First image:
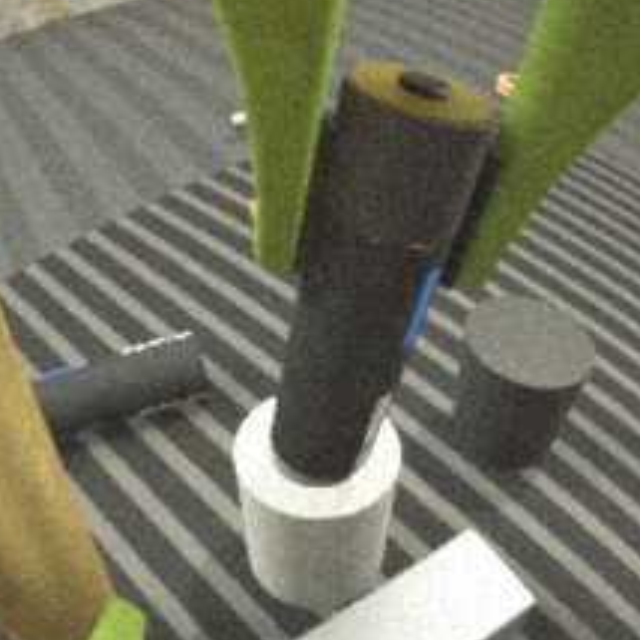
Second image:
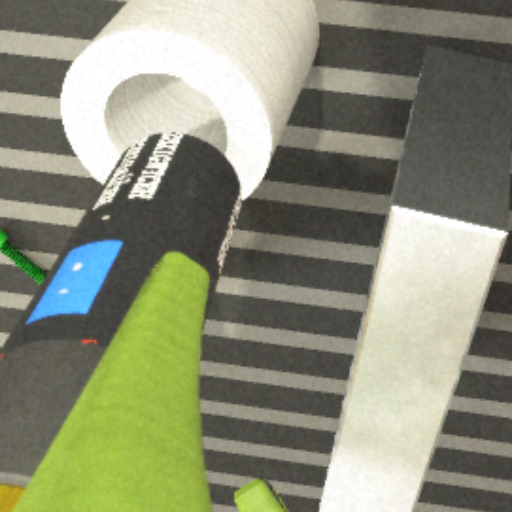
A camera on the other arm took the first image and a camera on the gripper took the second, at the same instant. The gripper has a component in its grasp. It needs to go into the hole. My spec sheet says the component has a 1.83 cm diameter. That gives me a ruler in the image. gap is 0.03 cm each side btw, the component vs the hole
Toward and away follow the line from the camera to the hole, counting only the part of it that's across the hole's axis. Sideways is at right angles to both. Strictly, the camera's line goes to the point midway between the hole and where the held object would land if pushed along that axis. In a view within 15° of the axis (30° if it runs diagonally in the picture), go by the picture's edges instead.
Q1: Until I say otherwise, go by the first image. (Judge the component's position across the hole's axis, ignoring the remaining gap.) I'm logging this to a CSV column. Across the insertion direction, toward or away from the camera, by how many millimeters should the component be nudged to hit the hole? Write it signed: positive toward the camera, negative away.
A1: -6
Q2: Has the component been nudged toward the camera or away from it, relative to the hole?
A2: Toward it
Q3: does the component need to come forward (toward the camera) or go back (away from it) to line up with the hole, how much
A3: back, 6 mm
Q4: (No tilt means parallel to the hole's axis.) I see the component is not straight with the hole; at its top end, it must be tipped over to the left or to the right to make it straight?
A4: It must be tipped to the left.
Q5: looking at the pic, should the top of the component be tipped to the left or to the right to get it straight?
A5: left
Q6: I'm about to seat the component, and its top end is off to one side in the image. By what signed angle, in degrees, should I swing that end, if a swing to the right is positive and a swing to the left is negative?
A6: -10°
